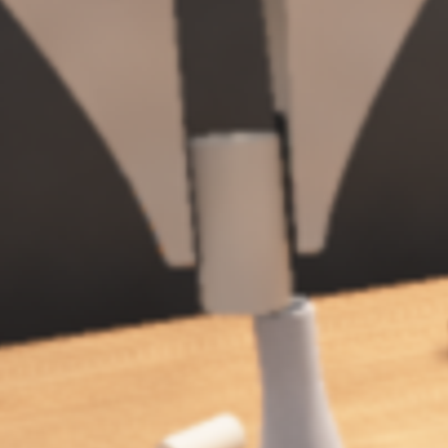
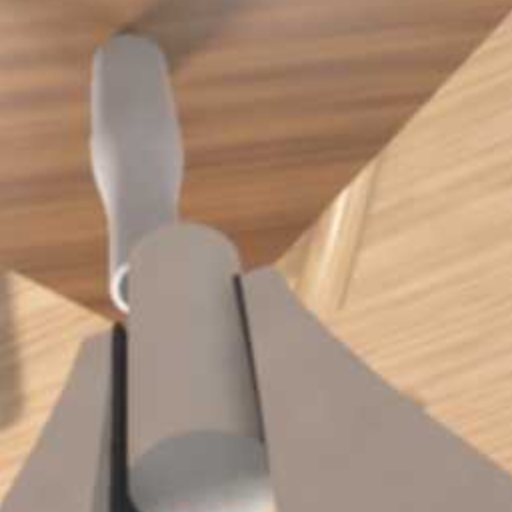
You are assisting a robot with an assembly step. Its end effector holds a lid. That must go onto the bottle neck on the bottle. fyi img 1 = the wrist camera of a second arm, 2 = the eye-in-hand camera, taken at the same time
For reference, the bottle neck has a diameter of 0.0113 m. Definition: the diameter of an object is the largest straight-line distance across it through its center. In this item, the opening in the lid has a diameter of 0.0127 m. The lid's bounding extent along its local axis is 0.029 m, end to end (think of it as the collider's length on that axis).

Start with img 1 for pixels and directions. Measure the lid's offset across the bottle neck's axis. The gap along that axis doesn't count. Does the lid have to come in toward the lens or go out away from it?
out
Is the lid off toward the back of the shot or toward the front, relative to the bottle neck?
Toward the front
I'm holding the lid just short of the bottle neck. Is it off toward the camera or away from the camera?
It's off toward the camera.
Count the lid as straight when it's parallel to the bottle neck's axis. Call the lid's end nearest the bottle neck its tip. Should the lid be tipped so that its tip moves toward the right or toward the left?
Its tip should move toward the right.
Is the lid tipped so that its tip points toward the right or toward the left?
Its tip points toward the left.
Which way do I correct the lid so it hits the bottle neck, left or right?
right
